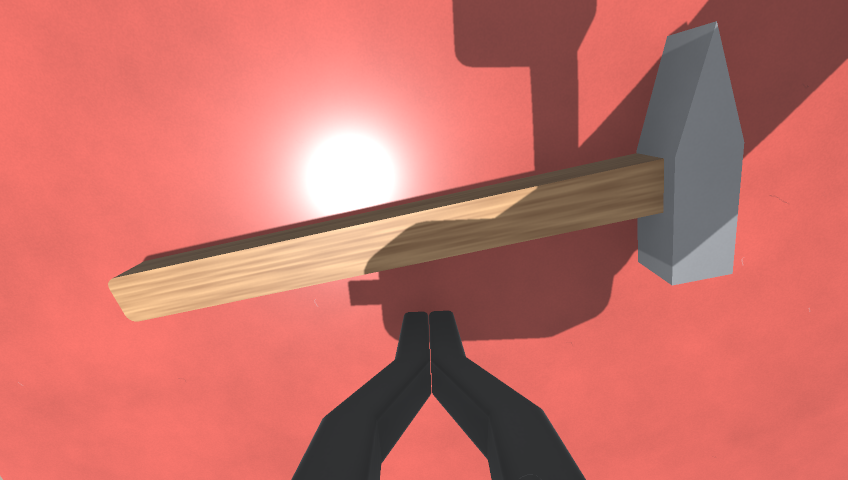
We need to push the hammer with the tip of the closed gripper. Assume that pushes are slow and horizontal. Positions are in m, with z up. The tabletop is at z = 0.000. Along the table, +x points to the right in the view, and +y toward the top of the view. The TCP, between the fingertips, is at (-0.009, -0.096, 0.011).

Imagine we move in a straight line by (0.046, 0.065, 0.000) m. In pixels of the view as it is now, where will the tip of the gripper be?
(564, 167)

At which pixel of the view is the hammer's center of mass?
(639, 192)

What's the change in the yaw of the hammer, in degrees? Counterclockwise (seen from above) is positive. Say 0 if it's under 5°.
-38

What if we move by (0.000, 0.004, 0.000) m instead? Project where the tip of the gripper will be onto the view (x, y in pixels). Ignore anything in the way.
(429, 322)

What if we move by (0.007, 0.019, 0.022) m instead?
(452, 321)

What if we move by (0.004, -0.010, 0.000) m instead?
(439, 350)
